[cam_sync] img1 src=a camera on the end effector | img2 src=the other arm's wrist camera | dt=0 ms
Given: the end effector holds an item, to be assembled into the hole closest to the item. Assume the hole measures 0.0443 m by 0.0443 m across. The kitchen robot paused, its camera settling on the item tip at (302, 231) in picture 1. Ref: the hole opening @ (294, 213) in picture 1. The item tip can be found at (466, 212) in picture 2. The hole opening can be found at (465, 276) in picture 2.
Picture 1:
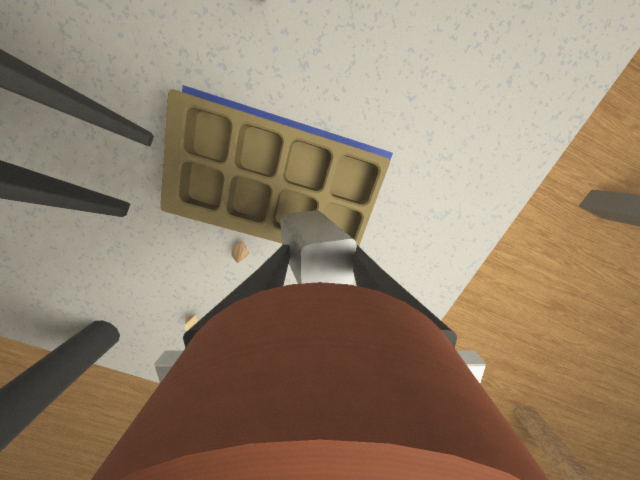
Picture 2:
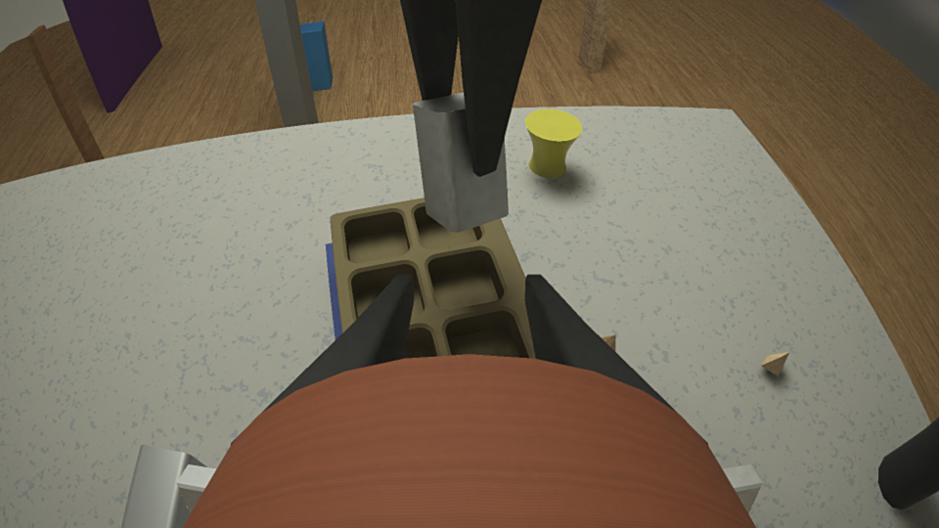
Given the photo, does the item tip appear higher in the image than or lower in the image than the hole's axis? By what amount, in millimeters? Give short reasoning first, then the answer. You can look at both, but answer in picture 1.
Tip at (302, 231), hole at (294, 213)
Gap along the axis ≈ 44.7 mm
Pushed straight in, it lands at (305, 220)
Its miss has a component of 6.6 px toward the bottom of the picture
Scale that way ≈ 0.87 px/mm
Offset = 6.6 / 0.87 = 7.6 mm
Answer: Lower, 7.6 mm

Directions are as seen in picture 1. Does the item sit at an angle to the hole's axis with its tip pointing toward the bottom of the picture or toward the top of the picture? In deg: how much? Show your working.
Tip at (302, 231)
50 mm back along its center line: (319, 255)
If it were straight, that would be at (297, 251)
The difference has a component of 5.5 px toward the bottom of the picture
At about 1.24 px/mm, that's 5.5 / 1.24 = 4.4 mm
Its rear end leans asin(4.4 / 50) = 5° that way, so its tip points toward the top of the picture
Answer: Up, 5 degrees

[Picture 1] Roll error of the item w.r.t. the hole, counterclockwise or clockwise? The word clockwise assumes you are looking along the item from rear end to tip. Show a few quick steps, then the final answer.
Across its tip, its midline runs from (281, 234) to (321, 229)
Matched to the hole, that would run from (281, 228) to (321, 235)
So it's rolled about 16° counterclockwise
Answer: Counterclockwise

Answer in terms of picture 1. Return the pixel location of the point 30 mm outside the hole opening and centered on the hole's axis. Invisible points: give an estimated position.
(291, 220)

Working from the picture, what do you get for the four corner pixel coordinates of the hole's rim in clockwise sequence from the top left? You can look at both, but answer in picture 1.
(279, 188), (319, 200), (308, 237), (270, 226)

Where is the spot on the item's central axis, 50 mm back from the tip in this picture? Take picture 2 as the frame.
(459, 133)

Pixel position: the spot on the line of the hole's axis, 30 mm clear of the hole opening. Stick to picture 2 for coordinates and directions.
(465, 246)

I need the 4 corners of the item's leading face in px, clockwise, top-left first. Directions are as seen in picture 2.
(423, 211), (477, 194), (512, 214), (453, 234)

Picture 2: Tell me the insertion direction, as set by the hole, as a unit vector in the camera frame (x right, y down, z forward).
[-0.02, 0.64, 0.77]

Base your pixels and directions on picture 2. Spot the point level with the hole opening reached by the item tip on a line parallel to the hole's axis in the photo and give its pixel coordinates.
(466, 260)
